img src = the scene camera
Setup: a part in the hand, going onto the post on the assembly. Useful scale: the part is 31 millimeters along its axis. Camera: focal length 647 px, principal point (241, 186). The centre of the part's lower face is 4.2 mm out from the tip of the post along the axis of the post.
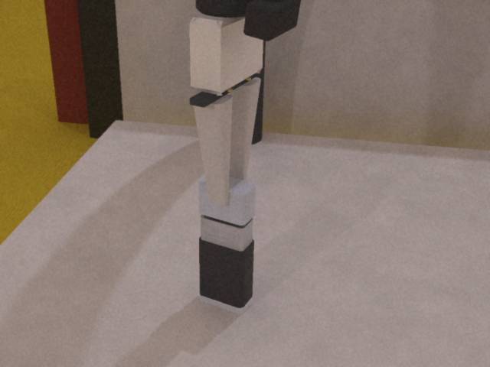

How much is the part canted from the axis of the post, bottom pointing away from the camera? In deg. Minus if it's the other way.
+0.3
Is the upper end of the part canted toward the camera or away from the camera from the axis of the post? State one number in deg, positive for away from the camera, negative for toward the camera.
-0.3
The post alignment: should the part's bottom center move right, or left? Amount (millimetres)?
0.0 mm
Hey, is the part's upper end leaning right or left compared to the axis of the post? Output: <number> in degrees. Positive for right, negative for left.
+0.2
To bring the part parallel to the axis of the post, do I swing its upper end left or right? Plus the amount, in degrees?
Left, 0.2°
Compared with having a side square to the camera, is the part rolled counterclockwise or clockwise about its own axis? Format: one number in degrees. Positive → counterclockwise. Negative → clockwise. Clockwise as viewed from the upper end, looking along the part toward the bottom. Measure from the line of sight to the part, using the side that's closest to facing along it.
-28.1
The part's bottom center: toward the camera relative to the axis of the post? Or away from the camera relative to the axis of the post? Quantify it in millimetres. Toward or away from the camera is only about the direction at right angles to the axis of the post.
0.0 mm
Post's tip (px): (226, 217)
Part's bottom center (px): (226, 213)
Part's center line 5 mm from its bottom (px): (226, 208)
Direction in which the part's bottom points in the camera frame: [-0.02, 0.88, 0.47]
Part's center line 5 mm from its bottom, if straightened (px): (226, 208)
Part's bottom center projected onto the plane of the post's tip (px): (226, 217)
